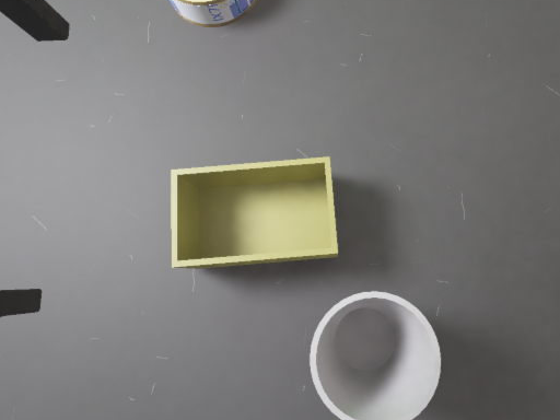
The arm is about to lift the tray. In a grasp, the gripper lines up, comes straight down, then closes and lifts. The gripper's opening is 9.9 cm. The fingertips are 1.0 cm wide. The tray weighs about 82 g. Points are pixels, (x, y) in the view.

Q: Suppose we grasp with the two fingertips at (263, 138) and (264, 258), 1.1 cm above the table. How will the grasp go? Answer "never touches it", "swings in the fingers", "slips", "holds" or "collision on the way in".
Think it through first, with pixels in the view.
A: Way in: a finger hits the tray at (263, 259).
Answer: collision on the way in
